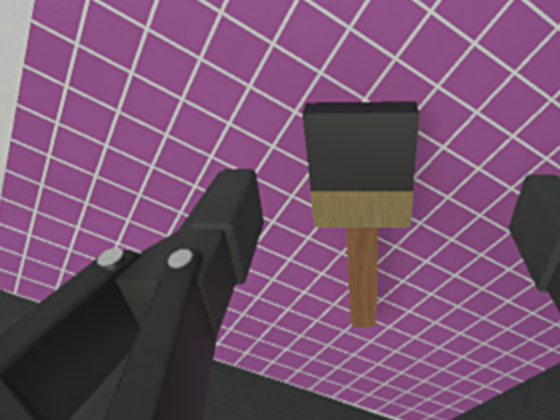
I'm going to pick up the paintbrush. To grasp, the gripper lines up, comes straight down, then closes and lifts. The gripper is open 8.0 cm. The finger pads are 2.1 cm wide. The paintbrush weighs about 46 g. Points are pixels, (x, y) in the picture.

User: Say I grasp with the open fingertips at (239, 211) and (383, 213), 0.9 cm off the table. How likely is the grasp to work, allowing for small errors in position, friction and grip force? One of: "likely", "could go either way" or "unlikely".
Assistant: unlikely
